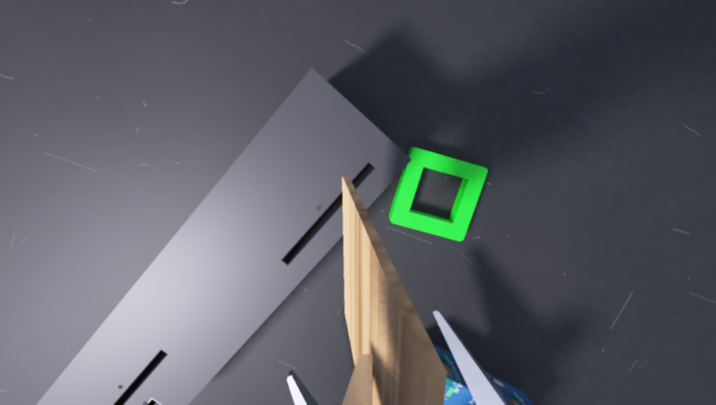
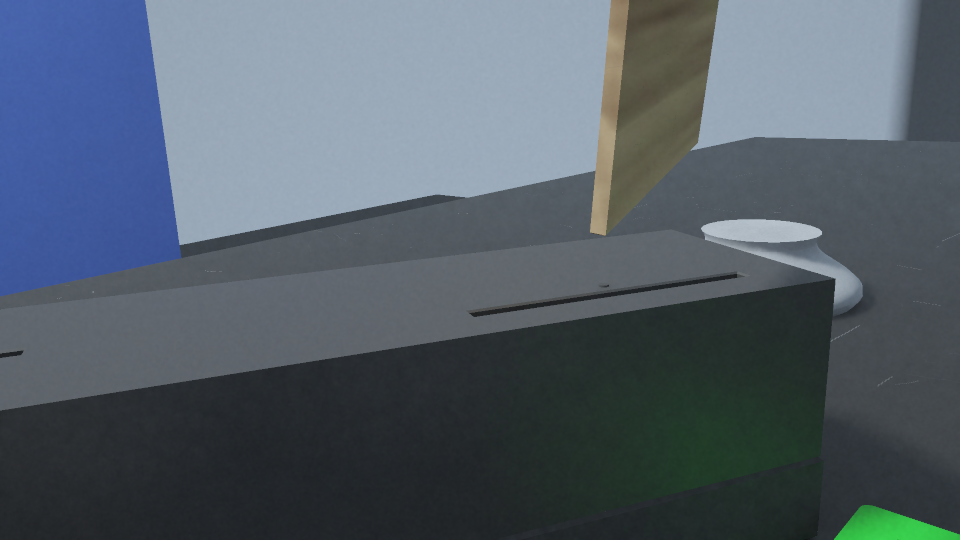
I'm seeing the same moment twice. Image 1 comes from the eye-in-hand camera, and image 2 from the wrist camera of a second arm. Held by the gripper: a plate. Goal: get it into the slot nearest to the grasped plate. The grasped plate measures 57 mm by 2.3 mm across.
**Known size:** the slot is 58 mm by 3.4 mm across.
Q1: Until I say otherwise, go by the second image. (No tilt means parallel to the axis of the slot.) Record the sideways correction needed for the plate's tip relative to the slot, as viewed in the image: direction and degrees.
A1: Right, 5°
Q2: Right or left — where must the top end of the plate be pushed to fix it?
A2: It must be pushed to the left.
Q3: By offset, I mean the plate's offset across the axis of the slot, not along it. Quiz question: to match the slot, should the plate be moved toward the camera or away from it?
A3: Away from it
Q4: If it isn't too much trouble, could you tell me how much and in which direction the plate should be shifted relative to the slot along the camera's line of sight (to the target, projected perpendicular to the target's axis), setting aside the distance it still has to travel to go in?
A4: 9.7 mm away from the camera
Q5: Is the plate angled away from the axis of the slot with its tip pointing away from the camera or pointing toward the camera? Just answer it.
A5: Away
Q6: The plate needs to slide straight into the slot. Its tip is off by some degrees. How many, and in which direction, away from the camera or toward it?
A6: 9 degrees, away from the camera.
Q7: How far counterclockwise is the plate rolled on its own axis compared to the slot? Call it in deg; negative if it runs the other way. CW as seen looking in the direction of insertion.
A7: 42
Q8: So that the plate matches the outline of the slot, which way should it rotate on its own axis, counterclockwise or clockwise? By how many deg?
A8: Clockwise, 42°
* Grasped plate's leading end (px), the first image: (346, 248)
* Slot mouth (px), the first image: (327, 215)
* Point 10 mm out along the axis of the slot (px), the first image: (325, 221)
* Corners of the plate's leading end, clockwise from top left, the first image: (342, 176), (348, 176), (350, 311), (344, 312)
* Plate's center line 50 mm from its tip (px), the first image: (371, 342)
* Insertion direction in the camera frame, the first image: [-0.02, -0.21, 0.98]
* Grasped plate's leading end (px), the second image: (653, 180)
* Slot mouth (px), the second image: (616, 292)
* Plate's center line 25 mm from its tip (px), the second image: (673, 24)
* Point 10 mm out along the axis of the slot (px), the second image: (616, 240)
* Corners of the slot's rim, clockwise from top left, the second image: (468, 311), (737, 271), (748, 275), (475, 316)
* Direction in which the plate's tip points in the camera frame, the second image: [-0.02, 0.91, 0.42]
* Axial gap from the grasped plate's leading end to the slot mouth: 22.5 mm
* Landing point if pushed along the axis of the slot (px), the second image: (650, 308)
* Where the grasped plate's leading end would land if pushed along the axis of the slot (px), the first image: (347, 231)
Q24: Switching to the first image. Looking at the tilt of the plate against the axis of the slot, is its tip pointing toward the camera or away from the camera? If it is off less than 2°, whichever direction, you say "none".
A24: Toward
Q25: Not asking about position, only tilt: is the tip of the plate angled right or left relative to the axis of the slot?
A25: Left
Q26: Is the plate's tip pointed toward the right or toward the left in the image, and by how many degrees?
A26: Toward the left, 9°
